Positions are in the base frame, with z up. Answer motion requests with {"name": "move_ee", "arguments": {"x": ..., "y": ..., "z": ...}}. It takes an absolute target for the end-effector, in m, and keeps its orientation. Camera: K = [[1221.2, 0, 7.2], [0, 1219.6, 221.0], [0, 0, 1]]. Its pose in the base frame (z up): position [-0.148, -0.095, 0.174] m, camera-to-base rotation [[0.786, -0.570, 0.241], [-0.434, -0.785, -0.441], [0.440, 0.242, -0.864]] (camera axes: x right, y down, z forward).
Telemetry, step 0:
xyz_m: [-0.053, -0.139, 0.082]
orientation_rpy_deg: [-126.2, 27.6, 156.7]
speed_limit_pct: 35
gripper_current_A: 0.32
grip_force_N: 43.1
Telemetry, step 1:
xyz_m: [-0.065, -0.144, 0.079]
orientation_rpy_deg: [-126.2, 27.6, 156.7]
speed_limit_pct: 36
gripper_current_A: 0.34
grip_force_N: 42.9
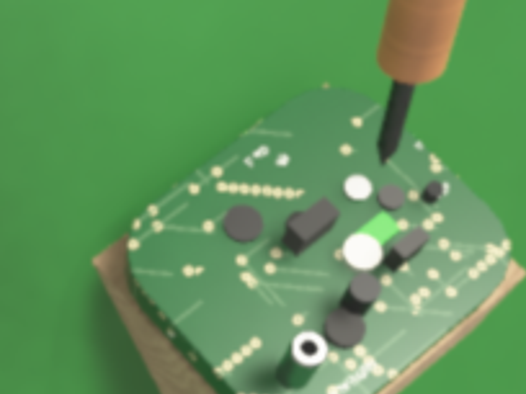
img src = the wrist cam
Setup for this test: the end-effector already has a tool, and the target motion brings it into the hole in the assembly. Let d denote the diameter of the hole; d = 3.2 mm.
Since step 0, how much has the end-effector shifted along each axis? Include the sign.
[-0.012, -0.005, -0.003]
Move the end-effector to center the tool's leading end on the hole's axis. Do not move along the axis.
{"name": "move_ee", "arguments": {"x": -0.072, "y": -0.149, "z": 0.084}}
